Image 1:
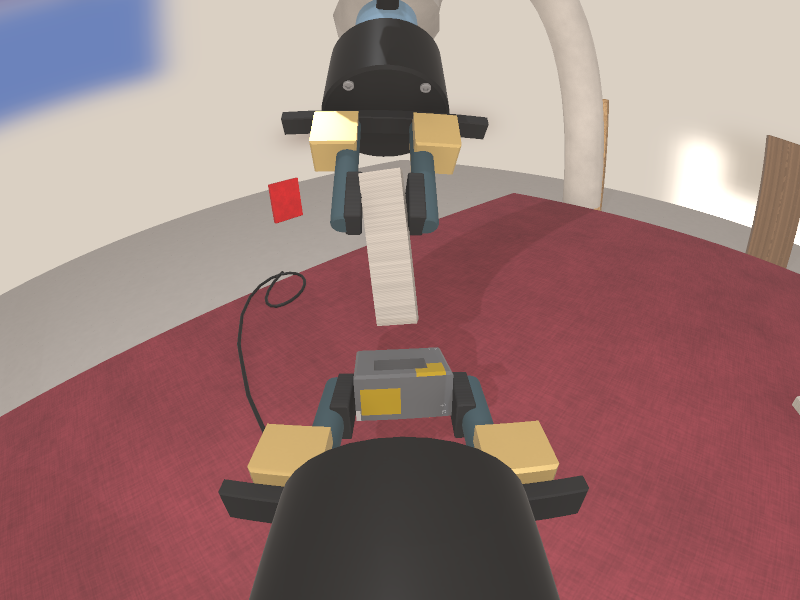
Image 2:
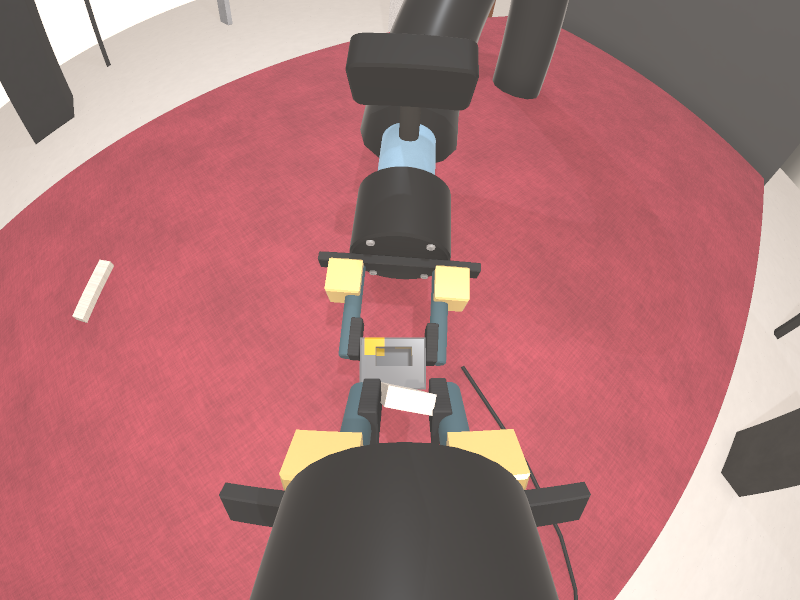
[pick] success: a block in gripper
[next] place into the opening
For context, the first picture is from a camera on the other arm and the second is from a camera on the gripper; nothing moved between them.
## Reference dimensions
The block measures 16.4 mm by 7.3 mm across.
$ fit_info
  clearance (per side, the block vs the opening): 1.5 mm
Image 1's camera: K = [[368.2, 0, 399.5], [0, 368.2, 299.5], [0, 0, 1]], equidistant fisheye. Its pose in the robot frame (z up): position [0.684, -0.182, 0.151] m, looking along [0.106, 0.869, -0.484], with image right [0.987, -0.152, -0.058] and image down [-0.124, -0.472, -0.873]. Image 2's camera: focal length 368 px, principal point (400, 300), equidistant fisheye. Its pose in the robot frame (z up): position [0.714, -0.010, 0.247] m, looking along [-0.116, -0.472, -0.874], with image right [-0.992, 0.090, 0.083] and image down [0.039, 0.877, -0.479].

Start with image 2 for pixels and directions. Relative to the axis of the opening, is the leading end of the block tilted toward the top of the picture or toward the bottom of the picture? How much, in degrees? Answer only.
0°

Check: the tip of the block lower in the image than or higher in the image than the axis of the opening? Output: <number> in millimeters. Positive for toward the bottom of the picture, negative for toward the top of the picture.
18

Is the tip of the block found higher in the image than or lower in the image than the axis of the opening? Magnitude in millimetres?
Lower, 18 mm

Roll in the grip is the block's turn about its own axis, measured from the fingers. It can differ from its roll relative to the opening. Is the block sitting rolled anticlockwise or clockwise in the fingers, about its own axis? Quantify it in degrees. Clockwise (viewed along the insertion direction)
Clockwise, 12°

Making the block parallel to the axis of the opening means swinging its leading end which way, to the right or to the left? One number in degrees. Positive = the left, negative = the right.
-5

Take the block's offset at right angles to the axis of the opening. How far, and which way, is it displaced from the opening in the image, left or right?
1 mm left

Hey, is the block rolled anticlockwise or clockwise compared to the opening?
Clockwise
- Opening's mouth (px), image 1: (400, 364)
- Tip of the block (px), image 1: (398, 322)
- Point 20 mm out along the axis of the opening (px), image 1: (398, 312)
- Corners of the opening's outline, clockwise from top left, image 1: (374, 360), (423, 358), (427, 367), (374, 370)
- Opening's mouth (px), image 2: (393, 356)
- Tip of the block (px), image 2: (392, 391)
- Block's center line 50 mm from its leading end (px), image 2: (406, 398)
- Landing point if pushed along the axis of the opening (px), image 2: (392, 390)
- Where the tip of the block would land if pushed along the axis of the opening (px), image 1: (398, 347)

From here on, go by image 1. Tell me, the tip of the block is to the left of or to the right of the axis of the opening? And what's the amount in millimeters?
0 mm
